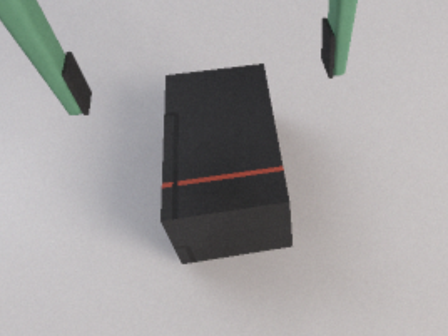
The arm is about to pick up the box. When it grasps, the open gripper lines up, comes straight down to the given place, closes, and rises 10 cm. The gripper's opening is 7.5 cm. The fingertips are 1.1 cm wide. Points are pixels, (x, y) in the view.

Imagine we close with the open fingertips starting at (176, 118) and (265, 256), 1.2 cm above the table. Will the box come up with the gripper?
No
